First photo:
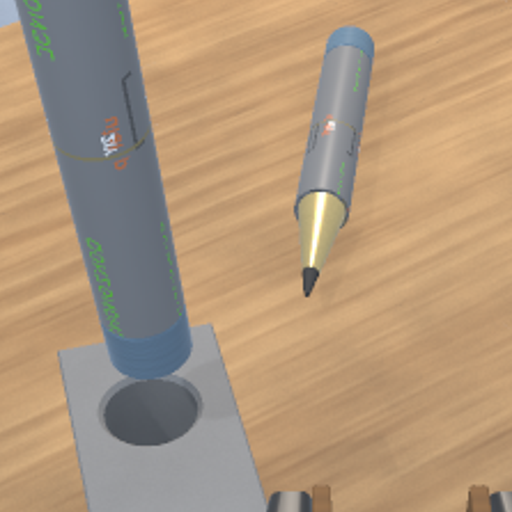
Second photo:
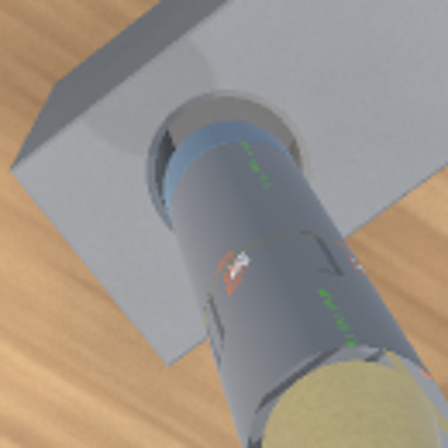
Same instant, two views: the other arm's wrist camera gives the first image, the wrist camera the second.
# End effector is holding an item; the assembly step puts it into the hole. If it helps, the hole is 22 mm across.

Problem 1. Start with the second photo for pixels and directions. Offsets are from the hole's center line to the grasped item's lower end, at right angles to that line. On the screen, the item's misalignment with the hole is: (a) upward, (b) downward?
(a) upward
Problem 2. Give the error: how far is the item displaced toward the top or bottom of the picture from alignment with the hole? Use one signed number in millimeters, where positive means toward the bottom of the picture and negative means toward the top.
-3 mm
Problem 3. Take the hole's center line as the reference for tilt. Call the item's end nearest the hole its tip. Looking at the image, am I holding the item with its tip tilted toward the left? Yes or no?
Yes
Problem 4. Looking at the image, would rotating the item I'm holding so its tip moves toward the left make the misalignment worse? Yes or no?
Yes
